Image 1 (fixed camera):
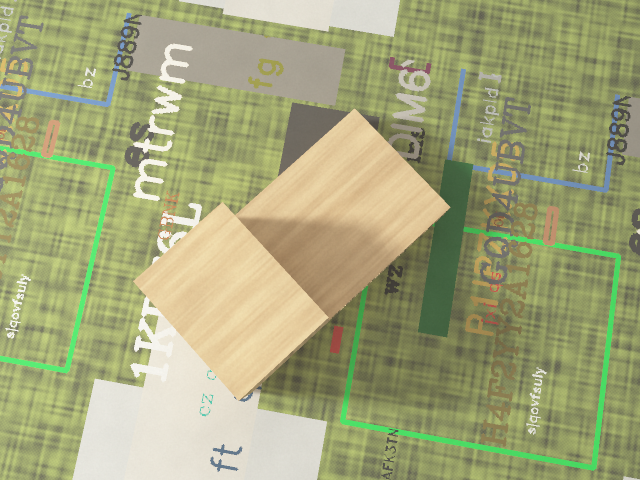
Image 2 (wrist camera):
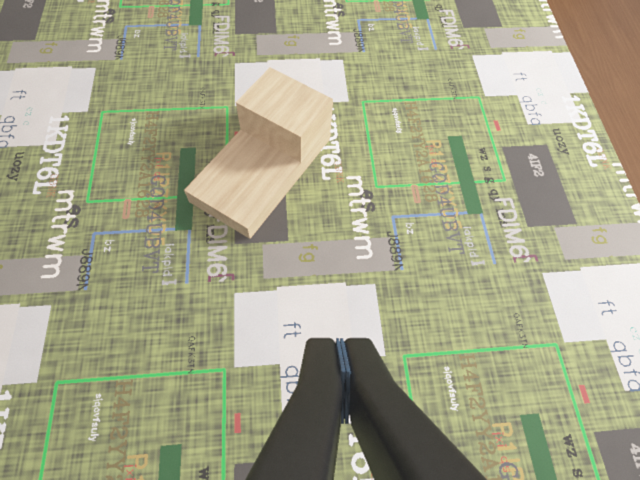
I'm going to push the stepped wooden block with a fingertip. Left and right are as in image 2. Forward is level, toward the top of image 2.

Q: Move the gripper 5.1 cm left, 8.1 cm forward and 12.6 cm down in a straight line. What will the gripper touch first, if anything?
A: Nothing
